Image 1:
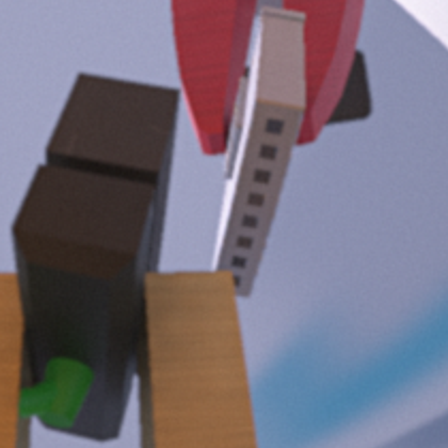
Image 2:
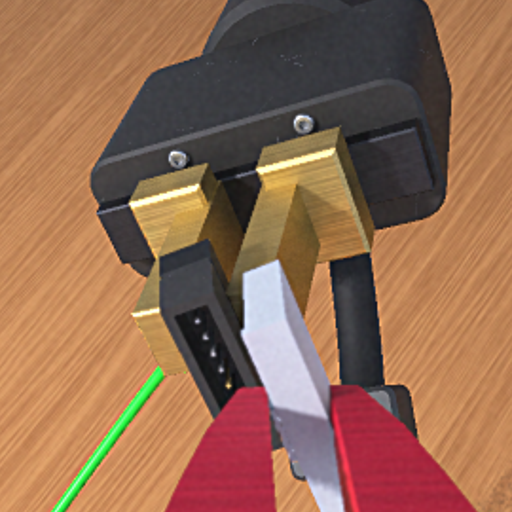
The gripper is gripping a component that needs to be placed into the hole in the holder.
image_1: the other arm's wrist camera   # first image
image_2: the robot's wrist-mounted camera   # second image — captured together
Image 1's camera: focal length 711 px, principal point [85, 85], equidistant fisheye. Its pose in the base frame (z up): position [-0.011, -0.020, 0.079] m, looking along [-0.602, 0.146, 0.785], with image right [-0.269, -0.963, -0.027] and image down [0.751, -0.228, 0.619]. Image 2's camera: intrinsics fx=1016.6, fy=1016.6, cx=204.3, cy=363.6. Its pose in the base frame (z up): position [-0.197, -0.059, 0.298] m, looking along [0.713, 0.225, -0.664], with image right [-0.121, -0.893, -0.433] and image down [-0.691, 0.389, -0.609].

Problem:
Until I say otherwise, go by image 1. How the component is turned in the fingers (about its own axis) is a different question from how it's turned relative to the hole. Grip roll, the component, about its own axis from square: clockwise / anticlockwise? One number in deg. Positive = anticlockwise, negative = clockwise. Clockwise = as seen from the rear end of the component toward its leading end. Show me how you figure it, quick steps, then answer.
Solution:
Across its leading end, its midline runs from [230, 206] to [275, 215]
Square in the fingers, that would run from [230, 212] to [276, 208]
So it's rolled about 21° anticlockwise
Final answer: 21
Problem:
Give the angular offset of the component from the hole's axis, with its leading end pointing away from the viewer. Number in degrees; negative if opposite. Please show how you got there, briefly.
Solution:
Leading end at [252, 210]
20 mm back along its center line: [260, 133]
If it were straight, that would be at [263, 119]
The difference has a component of 13.8 px away from the viewer
At about 4.57 px/mm, that's 13.8 / 4.57 = 3.0 mm
Its rear end leans asin(3.0 / 20) = 9° that way, so its leading end points toward the viewer
Final answer: -9
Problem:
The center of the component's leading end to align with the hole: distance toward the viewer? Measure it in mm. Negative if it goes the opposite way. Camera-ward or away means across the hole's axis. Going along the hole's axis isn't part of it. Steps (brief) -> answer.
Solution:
Leading end at [252, 210], hole at [122, 206]
Gap along the axis ≈ 10.7 mm
Pushed straight in, it lands at [244, 270]
Its miss has a component of 37.7 px away from the viewer
Scale that way ≈ 4.79 px/mm
Offset = 37.7 / 4.79 = 7.9 mm
Final answer: 7.9
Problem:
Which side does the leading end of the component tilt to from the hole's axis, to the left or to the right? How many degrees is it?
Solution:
0°
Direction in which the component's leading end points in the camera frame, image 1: [-0.25, 0.50, -0.83]
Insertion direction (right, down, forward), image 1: [-0.26, 0.62, -0.74]
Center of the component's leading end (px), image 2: [297, 351]
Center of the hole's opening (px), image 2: [225, 382]
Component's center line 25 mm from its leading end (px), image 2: [306, 417]
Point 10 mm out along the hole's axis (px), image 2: [227, 412]
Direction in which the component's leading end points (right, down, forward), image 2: [0.02, -0.44, 0.90]
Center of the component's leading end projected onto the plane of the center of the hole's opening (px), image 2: [291, 321]
